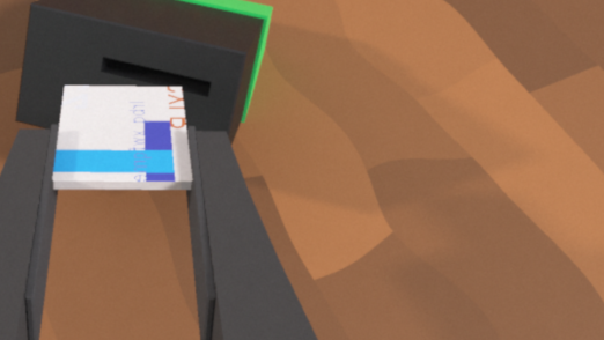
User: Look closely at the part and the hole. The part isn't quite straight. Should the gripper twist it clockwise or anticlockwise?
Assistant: clockwise
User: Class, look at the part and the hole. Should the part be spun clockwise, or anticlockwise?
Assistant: clockwise
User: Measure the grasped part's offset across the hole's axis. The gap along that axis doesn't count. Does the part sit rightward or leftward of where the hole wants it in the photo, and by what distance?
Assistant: Leftward, 2.9 mm
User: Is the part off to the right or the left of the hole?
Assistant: It's off to the left.
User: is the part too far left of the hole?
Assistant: yes
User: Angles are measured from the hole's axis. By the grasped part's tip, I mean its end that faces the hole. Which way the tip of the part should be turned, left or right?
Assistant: It should be turned to the right.
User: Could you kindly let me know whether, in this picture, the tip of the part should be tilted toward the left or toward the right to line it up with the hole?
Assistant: The tip should be tilted toward the right.
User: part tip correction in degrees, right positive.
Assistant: 14
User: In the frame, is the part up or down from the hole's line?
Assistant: It's up from the line in the frame.
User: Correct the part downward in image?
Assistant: Yes
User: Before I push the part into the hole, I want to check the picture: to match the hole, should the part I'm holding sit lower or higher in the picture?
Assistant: lower
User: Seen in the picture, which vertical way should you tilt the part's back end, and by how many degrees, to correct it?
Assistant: Up, 15°
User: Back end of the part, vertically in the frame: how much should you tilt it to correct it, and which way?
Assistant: 15°, up
